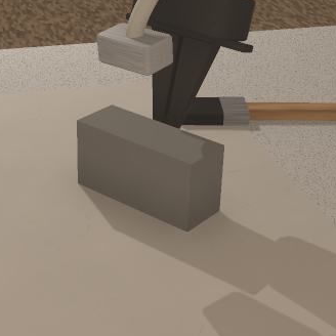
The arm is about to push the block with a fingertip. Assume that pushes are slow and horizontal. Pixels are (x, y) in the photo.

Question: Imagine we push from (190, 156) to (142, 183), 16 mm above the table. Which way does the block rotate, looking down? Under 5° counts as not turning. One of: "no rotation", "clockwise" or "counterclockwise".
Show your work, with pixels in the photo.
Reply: In the photo, it goes mostly left.
The center of mass is at (147, 165). Projected to the push's height, it's at (147, 180).
The push's line passes through the center of mass.
Pushing left, through the center of mass, slides it with almost no turn.
Answer: no rotation
